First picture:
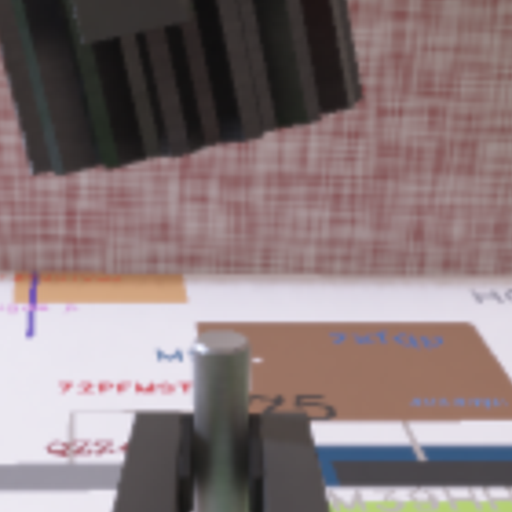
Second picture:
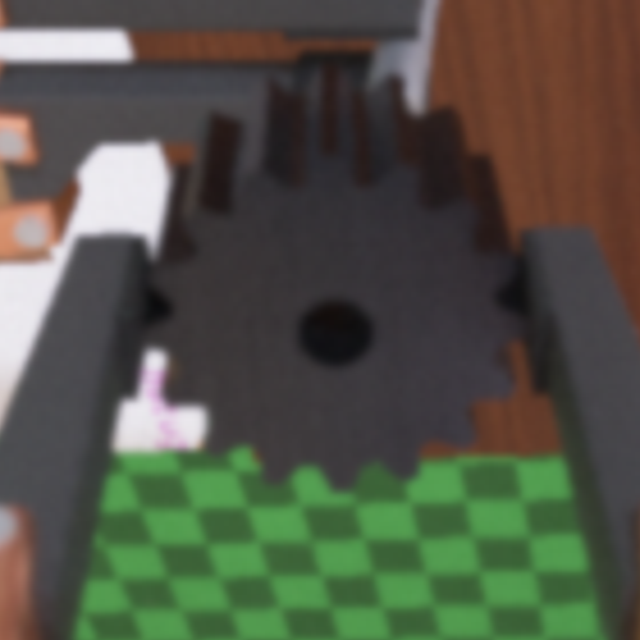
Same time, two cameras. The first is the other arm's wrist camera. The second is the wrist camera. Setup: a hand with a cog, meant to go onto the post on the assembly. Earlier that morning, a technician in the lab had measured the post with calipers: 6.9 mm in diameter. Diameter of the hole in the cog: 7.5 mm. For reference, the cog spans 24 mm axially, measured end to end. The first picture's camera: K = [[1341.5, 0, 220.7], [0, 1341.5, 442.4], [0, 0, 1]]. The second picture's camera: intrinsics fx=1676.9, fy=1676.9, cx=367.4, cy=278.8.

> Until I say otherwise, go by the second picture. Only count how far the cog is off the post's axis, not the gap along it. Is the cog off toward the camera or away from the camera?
toward the camera
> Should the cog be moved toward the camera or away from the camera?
away from the camera
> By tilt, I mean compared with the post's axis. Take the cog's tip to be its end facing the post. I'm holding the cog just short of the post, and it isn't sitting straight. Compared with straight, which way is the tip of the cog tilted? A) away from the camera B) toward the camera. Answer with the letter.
A
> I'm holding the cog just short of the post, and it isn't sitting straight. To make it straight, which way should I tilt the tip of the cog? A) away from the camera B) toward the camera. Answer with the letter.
B
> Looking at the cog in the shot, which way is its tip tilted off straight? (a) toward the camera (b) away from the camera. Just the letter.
b
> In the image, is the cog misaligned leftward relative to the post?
Yes
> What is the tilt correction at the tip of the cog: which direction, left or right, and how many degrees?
Right, 5°
